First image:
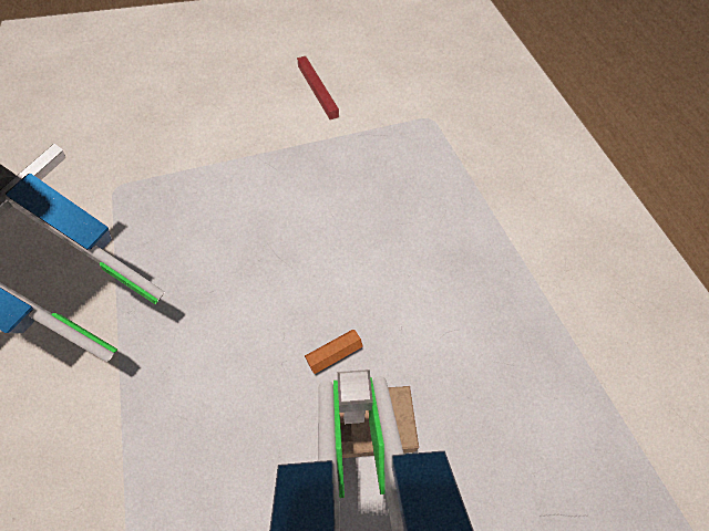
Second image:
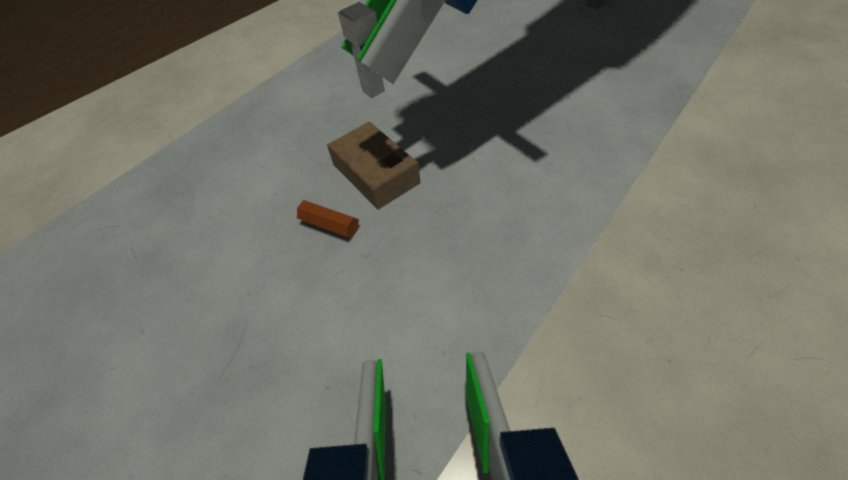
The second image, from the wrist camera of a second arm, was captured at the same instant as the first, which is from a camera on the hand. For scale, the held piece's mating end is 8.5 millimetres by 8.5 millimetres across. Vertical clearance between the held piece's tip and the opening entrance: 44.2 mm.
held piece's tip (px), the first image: (353, 413)
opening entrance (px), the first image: (342, 432)
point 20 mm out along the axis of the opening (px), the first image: (341, 425)
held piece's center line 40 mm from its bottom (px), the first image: (354, 387)
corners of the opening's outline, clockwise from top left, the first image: (332, 423), (350, 421), (352, 441), (333, 442)
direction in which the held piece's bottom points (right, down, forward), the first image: [-0.01, 0.53, 0.85]
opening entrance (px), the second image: (391, 159)
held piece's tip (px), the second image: (373, 91)
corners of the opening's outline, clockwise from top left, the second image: (380, 159), (393, 151), (403, 160), (390, 168)
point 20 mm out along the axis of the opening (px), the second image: (387, 133)
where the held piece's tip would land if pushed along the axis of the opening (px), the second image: (385, 155)
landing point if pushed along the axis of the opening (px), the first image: (352, 430)
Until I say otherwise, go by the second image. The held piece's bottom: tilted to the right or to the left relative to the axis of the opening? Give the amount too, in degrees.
right, 1°
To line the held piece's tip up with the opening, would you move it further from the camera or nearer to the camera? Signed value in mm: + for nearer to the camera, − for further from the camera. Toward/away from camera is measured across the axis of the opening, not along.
5
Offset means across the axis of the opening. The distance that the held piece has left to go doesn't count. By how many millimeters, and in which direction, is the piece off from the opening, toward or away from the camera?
5 mm away from the camera
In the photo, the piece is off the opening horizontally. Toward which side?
The left side
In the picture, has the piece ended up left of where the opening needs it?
Yes
